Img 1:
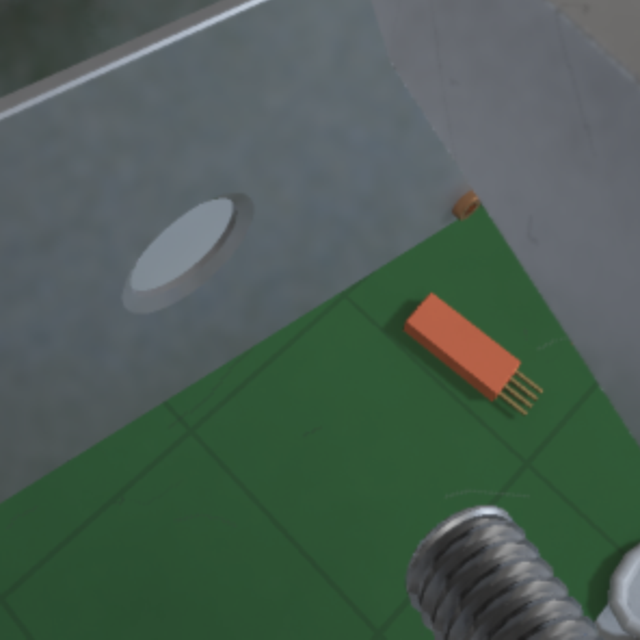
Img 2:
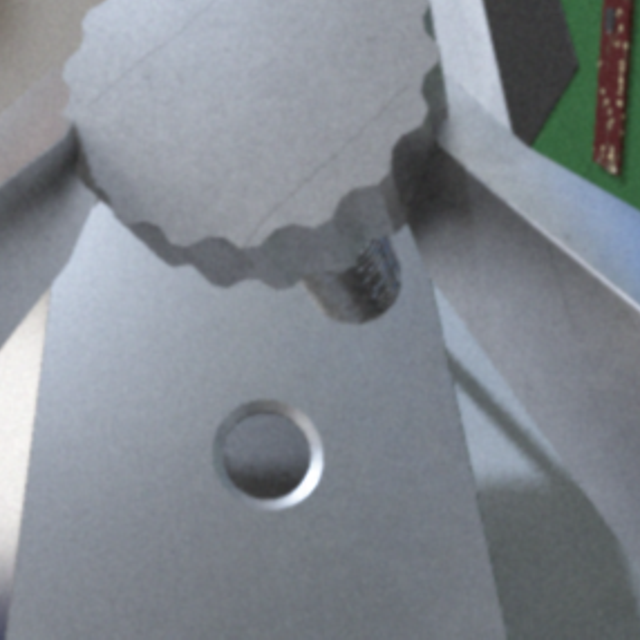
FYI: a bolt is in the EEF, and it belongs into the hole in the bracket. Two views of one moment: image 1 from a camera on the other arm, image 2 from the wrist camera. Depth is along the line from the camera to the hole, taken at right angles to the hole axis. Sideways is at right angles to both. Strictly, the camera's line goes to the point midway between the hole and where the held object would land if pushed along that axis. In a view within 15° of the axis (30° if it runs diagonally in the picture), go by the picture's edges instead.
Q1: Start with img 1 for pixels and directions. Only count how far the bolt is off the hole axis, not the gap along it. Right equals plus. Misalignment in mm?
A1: 2.8 mm

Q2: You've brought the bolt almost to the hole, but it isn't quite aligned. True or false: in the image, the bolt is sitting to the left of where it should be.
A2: False
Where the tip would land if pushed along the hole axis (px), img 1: (236, 278)
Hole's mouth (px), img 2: (267, 452)
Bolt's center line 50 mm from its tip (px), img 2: (286, 151)
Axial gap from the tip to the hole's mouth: 43.2 mm

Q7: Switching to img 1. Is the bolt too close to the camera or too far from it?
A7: Too far

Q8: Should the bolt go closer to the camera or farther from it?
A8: Closer
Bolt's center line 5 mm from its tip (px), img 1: (482, 588)
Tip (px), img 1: (457, 553)
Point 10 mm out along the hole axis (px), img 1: (237, 314)

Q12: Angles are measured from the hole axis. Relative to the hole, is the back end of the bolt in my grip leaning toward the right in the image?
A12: No

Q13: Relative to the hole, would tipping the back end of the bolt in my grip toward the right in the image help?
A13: Yes
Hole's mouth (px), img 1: (189, 253)
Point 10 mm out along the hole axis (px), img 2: (268, 430)
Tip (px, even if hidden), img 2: (354, 279)
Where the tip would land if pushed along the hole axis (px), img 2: (333, 396)

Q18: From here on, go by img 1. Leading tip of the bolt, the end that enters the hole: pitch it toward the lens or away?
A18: Toward the lens

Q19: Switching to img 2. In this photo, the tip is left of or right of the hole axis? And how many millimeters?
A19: Right, 11.3 mm

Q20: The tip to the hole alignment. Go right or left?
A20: Left
